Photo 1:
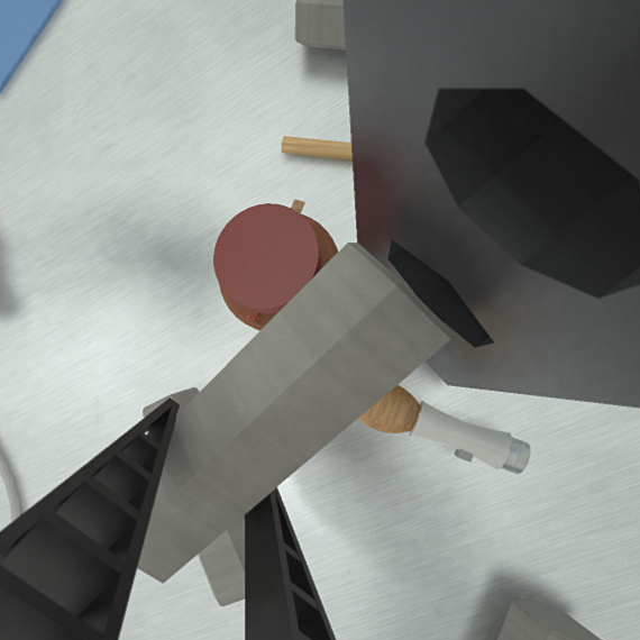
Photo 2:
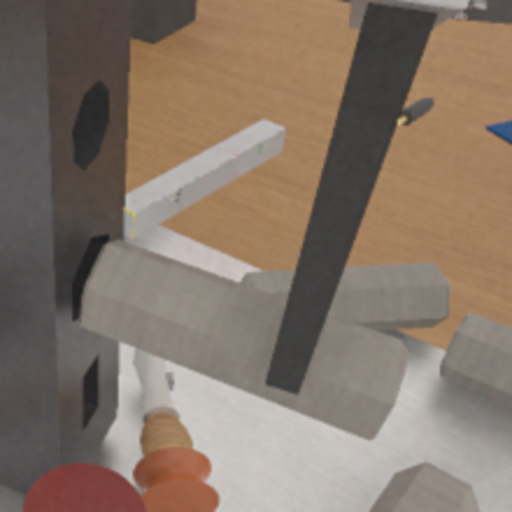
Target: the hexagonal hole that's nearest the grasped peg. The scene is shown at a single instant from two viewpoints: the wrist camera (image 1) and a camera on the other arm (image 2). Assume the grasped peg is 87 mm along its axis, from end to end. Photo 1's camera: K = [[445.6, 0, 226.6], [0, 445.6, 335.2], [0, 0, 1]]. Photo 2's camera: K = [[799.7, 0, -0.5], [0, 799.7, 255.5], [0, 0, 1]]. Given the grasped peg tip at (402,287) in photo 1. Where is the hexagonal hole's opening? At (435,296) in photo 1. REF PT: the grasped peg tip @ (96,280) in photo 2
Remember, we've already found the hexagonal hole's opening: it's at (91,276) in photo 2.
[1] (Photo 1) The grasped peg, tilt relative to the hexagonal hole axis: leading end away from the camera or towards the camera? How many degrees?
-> 7 deg towards

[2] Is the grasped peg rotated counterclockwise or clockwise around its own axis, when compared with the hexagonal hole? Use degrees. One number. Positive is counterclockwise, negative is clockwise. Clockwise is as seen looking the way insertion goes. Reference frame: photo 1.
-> -2

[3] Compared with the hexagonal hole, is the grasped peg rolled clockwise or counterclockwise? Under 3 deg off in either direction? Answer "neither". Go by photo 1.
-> neither

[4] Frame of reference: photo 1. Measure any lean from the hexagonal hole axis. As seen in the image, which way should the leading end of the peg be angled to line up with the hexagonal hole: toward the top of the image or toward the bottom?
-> bottom

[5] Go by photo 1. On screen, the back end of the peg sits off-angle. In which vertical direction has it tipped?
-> Down

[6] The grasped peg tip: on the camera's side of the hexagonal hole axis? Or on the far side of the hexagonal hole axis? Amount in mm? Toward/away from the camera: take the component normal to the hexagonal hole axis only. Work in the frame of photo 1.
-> 4 mm to the camera's side

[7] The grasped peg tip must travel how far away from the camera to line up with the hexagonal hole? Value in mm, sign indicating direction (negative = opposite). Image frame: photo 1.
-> 4

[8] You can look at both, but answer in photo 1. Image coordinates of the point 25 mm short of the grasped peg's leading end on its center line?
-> (315,368)

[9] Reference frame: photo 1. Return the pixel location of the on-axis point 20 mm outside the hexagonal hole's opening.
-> (359,356)

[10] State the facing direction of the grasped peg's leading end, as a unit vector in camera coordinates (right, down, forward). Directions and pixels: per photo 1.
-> [0.67, -0.69, -0.28]

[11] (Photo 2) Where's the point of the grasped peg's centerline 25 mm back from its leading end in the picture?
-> (173,309)

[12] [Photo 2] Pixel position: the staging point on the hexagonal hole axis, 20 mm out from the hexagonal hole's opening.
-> (150,294)

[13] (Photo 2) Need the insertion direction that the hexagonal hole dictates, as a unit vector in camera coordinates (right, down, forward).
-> [-0.86, -0.26, 0.43]

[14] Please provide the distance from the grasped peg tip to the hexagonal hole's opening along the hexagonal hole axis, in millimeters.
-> 4

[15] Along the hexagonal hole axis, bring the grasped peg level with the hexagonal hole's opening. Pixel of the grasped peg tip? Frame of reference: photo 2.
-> (84,277)

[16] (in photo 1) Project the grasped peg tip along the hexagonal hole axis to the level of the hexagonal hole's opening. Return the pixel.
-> (419,273)

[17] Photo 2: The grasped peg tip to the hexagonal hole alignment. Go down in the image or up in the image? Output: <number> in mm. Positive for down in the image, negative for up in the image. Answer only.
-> -1
